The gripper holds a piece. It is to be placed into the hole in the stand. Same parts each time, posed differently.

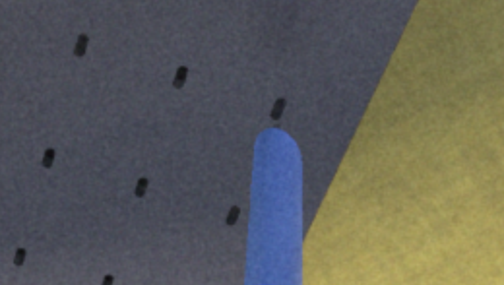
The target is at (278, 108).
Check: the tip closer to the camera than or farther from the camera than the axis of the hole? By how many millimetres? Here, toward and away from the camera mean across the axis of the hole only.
4.1 mm closer
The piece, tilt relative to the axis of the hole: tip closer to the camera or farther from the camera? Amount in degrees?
0°
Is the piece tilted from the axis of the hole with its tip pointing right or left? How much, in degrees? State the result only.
0°
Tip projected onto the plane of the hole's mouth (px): (280, 85)
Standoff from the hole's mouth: 14.2 mm

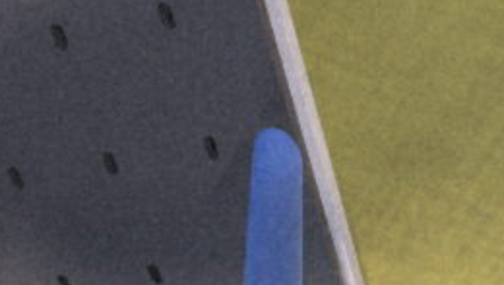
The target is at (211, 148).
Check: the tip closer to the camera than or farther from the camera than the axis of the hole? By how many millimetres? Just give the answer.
5.2 mm closer
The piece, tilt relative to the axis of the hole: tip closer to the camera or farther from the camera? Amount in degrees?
3° farther
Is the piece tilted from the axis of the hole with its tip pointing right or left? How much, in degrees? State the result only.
5° left
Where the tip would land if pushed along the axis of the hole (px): (279, 133)
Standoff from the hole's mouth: 0.2 mm

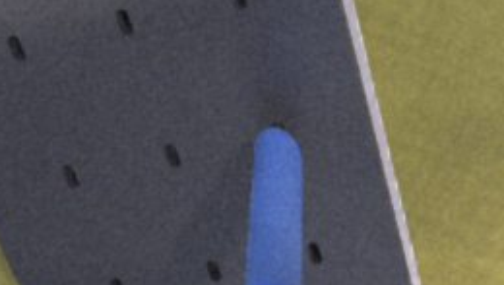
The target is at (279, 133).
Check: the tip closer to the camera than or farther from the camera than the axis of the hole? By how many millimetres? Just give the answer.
0.0 mm
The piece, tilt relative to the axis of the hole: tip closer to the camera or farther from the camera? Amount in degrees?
0°
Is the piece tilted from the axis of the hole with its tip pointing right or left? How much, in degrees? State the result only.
0°
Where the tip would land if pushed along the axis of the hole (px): (279, 133)
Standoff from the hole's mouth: 0.2 mm

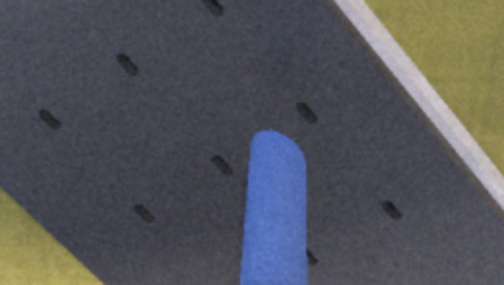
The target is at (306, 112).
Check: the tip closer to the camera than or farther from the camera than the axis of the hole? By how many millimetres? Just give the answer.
0.2 mm closer
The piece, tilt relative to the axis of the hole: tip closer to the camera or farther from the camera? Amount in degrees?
2° farther
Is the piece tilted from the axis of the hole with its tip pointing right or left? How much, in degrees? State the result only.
1° left
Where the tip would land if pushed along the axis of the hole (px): (280, 110)
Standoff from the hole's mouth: 6.2 mm

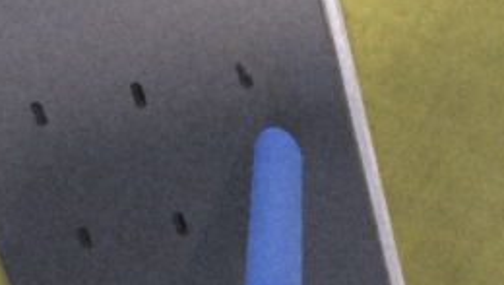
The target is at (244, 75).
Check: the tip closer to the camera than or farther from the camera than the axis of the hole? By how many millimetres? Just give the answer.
6.3 mm farther
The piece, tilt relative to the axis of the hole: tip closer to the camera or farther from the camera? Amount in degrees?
3° closer
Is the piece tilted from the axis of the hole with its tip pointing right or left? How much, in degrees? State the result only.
7° left
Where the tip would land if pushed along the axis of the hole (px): (280, 129)
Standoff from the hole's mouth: 1.5 mm

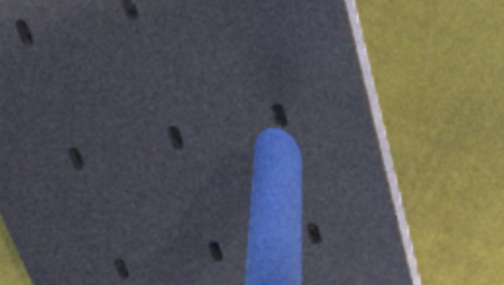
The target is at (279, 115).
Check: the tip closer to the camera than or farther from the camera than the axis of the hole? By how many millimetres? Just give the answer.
0.0 mm
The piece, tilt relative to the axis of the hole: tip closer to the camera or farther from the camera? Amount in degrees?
0°
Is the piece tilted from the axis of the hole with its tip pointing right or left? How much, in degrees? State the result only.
0°
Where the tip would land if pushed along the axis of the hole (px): (279, 115)
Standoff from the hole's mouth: 5.1 mm

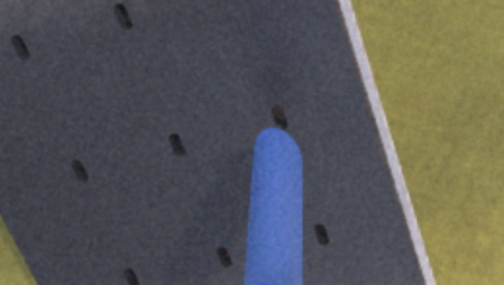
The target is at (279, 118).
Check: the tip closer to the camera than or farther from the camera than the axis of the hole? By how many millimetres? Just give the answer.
0.0 mm
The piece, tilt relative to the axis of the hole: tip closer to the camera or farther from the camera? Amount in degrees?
0°
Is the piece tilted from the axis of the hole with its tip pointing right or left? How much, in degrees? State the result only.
0°
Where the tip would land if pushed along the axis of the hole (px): (279, 118)
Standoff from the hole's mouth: 4.5 mm

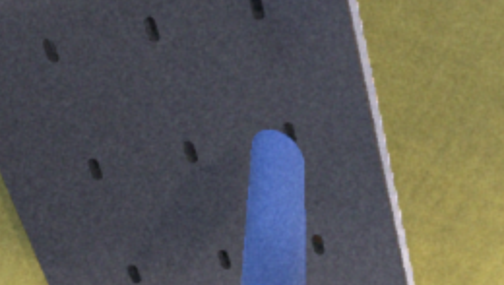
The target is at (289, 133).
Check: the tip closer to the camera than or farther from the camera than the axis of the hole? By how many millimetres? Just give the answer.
6.9 mm closer
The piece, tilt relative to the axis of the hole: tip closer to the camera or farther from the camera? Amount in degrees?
0°
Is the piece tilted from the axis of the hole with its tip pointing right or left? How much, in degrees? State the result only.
0°
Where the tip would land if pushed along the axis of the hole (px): (280, 93)
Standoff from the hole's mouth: 11.7 mm
